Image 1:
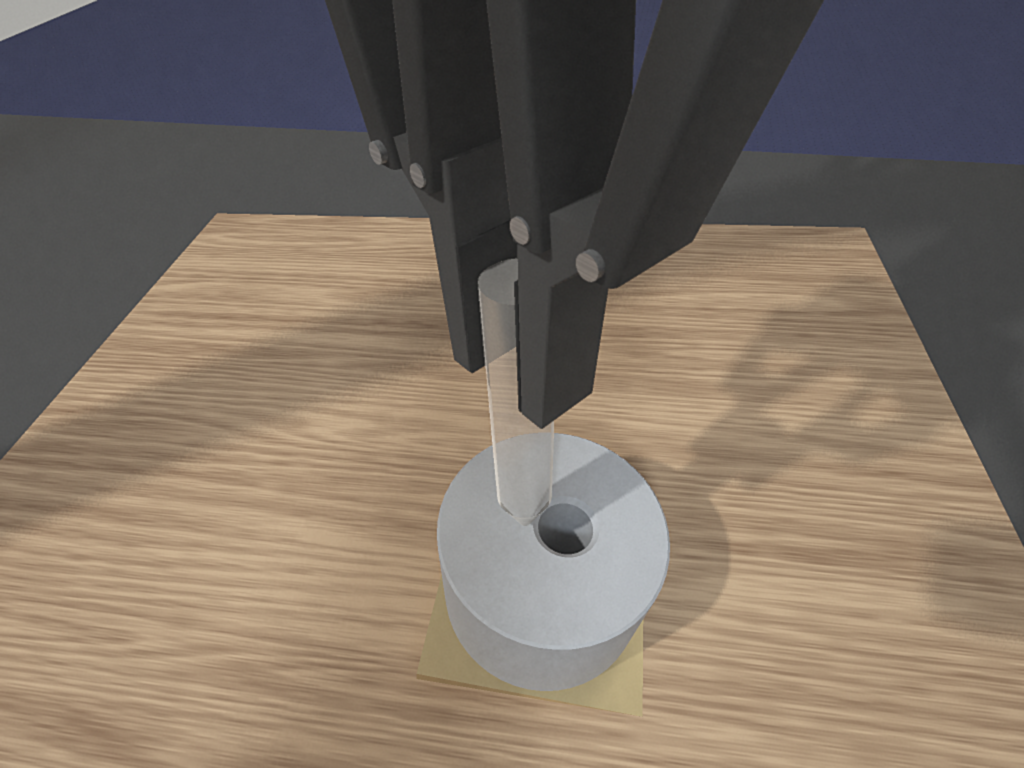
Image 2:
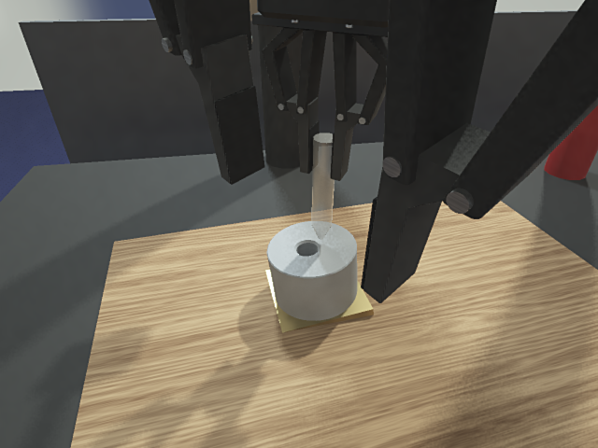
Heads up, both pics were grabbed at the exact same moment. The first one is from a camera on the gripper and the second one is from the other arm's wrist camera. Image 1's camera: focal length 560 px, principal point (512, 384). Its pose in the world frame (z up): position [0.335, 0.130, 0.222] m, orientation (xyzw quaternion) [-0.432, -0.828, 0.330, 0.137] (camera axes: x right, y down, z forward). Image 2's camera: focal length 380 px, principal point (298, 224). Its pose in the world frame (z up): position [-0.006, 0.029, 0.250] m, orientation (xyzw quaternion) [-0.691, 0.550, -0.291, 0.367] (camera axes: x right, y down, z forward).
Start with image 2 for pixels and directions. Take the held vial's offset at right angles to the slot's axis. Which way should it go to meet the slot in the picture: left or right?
Left
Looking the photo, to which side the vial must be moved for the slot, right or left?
Left
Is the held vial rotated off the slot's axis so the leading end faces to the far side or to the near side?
far side
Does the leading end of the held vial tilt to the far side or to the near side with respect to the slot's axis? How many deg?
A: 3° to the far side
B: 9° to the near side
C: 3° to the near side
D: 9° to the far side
A
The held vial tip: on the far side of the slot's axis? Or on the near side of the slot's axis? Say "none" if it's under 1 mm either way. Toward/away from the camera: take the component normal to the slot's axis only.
far side
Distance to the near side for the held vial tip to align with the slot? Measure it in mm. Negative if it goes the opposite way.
6.0
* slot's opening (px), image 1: (566, 525)
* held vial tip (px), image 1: (525, 520)
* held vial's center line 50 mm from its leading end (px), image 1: (522, 421)
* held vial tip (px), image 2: (320, 238)
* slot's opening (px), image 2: (306, 247)
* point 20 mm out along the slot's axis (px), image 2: (305, 229)
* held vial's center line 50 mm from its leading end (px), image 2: (322, 190)
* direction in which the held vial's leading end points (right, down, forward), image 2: [0.00, 0.79, 0.61]
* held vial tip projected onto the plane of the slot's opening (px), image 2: (321, 242)
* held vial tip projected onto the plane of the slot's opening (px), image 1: (524, 526)
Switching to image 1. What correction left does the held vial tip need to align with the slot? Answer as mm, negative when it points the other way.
-14.0
